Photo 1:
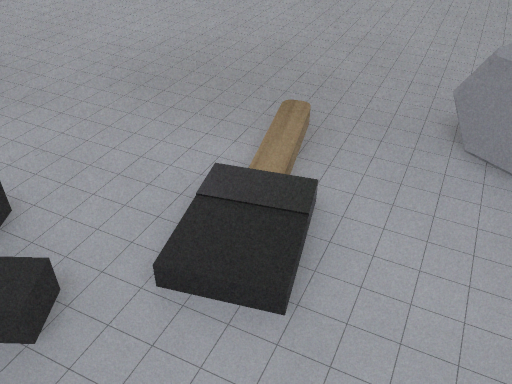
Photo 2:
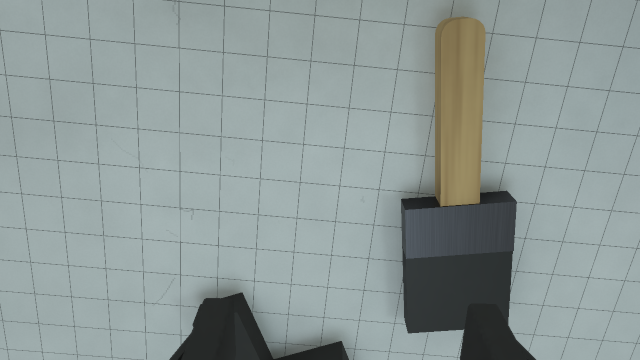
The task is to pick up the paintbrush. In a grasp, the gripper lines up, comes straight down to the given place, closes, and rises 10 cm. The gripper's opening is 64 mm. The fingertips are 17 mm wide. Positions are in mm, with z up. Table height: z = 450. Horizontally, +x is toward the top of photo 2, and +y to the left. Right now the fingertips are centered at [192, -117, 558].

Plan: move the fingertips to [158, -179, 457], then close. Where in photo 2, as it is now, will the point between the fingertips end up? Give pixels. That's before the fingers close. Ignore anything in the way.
[461, 255]

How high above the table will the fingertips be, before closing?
7 mm

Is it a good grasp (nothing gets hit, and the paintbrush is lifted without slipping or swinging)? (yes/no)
yes

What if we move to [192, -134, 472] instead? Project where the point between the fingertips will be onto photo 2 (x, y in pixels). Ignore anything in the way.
[375, 204]

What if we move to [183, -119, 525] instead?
[347, 289]
